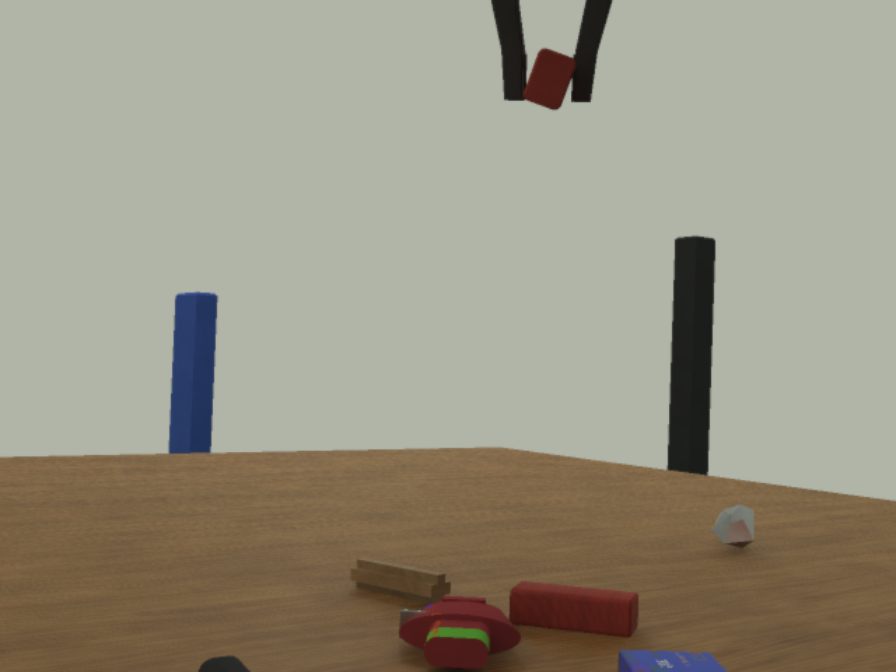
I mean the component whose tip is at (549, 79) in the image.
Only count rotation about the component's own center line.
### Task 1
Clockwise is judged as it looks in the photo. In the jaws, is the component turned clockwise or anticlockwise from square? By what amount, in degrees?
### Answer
Clockwise, 18°
